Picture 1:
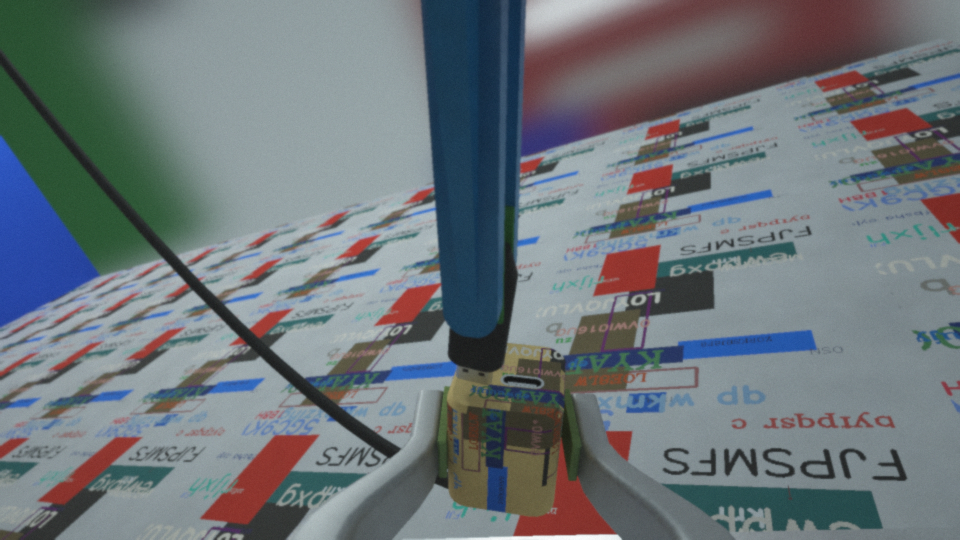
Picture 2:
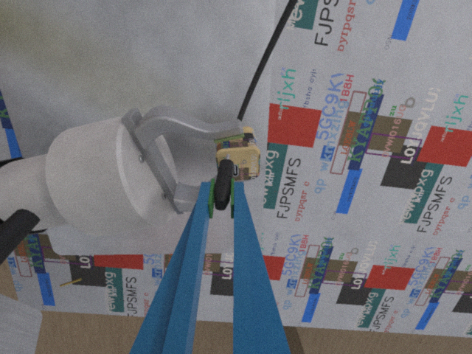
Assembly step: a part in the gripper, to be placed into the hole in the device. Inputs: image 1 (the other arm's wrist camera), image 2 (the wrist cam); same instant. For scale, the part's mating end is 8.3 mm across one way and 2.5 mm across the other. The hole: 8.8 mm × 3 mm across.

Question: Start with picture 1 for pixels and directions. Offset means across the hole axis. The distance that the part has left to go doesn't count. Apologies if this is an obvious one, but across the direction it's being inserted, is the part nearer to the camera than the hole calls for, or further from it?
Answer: nearer

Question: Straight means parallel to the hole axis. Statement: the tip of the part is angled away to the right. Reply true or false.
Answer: false

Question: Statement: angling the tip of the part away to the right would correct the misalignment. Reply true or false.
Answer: true

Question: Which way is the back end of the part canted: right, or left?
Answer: It's canted right.

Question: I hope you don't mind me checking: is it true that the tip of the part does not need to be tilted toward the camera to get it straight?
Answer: No

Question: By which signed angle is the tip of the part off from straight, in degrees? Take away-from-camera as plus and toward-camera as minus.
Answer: +10°

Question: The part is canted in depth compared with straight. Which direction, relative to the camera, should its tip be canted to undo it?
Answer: Toward the camera

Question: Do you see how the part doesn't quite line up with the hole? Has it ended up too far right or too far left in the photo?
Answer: It's ended up too far left.
